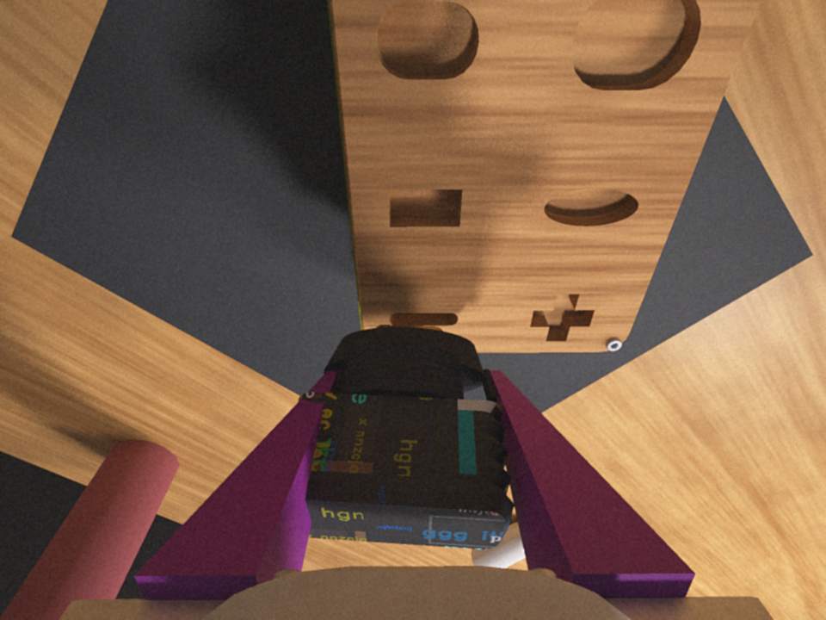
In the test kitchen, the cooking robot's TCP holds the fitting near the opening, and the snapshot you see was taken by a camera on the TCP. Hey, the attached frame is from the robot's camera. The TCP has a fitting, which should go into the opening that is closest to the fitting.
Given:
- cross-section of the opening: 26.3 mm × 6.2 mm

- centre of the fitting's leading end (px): x=409, y=331
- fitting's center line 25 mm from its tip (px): x=403, y=382
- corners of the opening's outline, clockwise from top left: x=389, y=313, x=458, y=312, x=457, y=325, x=389, y=326
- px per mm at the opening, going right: 2.6
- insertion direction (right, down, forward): [0.00, -0.60, 0.80]
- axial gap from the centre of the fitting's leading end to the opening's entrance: 7.4 mm
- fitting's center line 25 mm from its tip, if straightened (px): x=408, y=382
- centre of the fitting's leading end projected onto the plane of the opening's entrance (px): x=409, y=319
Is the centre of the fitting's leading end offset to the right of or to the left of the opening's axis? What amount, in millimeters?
5.4 mm left
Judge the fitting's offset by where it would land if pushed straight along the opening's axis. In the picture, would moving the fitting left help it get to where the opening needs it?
No
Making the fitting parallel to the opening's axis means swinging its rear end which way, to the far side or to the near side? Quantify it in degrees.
0 degrees
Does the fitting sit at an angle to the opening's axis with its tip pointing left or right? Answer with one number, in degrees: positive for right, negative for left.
+4
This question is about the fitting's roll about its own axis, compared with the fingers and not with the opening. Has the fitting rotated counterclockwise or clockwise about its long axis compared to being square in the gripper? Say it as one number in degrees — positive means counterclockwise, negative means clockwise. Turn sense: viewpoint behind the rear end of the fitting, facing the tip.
0
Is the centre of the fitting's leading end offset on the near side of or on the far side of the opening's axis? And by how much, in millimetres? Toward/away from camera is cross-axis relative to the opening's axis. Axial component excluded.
0.2 mm to the near side
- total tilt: 4 degrees
